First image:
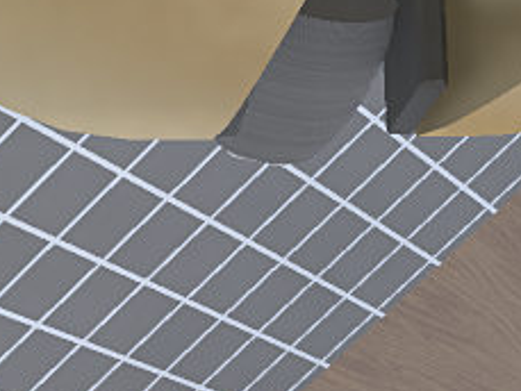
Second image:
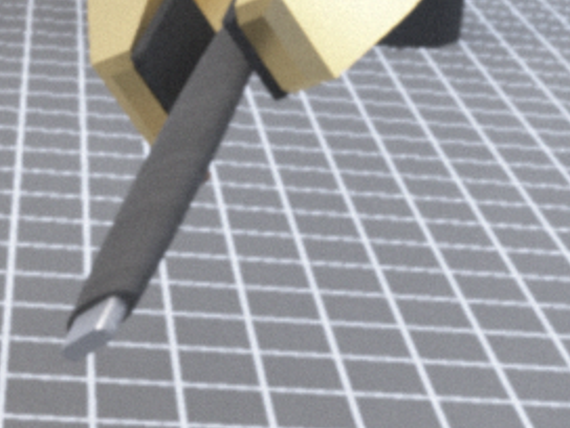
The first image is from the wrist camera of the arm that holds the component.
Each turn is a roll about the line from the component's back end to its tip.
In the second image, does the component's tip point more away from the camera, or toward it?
Toward
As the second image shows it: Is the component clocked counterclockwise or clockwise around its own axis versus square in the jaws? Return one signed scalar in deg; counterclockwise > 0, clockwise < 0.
11
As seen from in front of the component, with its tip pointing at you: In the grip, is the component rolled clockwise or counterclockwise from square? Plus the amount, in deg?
Counterclockwise, 11°
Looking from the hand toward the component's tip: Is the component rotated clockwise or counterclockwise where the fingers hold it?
Clockwise
